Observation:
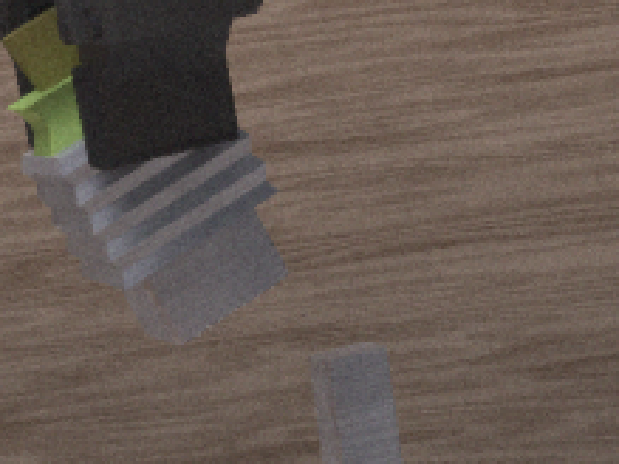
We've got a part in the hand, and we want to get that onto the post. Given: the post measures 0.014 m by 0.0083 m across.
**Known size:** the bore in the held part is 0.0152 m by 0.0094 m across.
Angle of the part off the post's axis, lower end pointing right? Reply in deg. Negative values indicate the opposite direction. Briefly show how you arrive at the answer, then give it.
Lower end at (217, 304)
50 mm back along its center line: (90, 78)
If it were straight, that would be at (178, 45)
The difference has a component of 90.1 px left
At about 5.35 px/mm, that's 90.1 / 5.35 = 16.8 mm
Its rear end leans asin(16.8 / 50) = 20° that way, so its lower end points right
=> 20
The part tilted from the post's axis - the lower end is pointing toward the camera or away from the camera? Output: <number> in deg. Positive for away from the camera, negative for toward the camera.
7
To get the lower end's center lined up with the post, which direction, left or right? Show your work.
Lower end at (217, 304), post at (347, 351)
Gap along the axis ≈ 15.3 mm
Pushed straight on, it lands at (228, 382)
Its miss has a component of 121.9 px left
Scale that way ≈ 5.2 px/mm
Offset = 121.9 / 5.2 = 23.4 mm
=> right
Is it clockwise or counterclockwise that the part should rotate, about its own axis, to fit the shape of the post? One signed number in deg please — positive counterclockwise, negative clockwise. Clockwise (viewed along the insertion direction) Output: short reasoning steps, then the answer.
Across its lower end, its midline runs from (161, 340) to (271, 269)
Matched to the post, that would run from (163, 341) to (269, 268)
So it's rolled about 4° clockwise
=> 4
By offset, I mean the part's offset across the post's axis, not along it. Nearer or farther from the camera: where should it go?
farther
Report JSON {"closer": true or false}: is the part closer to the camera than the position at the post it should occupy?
{"closer": true}
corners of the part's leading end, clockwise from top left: (144, 334), (251, 264), (292, 273), (180, 347)
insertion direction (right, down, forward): [0.16, 0.98, 0.11]
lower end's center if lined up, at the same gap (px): (336, 275)
